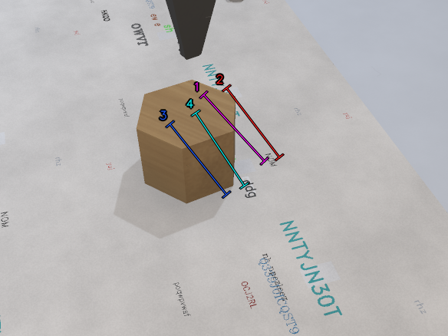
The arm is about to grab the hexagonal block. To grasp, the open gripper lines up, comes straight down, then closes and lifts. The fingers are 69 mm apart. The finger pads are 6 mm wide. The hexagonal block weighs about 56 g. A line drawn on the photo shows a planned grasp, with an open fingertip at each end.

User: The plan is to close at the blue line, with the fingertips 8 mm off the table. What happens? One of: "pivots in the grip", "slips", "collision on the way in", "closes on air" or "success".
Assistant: success
